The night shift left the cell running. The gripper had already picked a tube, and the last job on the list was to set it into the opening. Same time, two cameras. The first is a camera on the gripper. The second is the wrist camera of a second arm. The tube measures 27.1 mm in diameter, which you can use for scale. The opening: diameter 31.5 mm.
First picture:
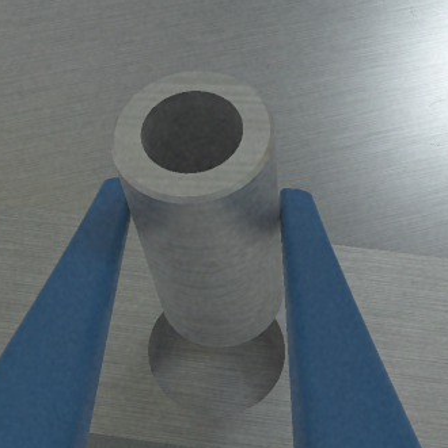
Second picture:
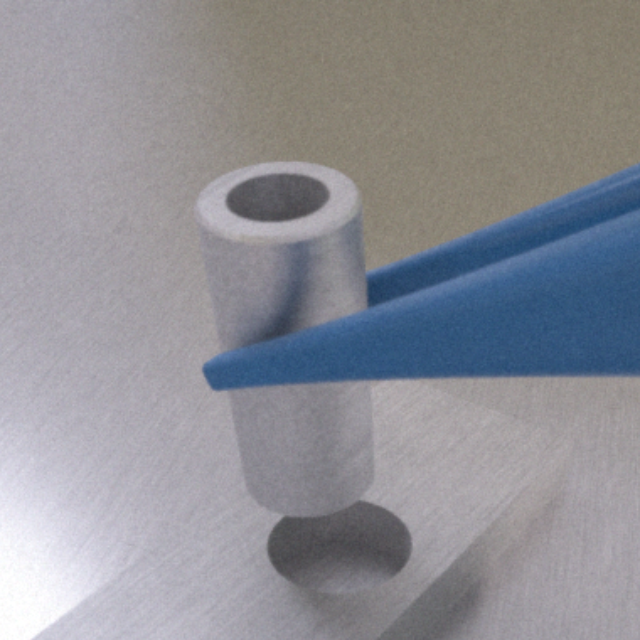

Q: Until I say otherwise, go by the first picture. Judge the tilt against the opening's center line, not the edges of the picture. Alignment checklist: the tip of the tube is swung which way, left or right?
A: right

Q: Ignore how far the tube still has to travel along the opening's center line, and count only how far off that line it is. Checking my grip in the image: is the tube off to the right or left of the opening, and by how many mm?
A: Right, 0.9 mm

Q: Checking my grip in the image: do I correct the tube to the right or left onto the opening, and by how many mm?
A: Left, 0.9 mm

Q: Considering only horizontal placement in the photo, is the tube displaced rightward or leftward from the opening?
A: It's displaced rightward.

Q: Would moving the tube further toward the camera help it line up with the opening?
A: Yes

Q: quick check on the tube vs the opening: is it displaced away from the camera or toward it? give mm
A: away from the camera, 7.3 mm

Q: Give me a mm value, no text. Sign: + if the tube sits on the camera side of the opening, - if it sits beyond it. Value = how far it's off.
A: -7.3
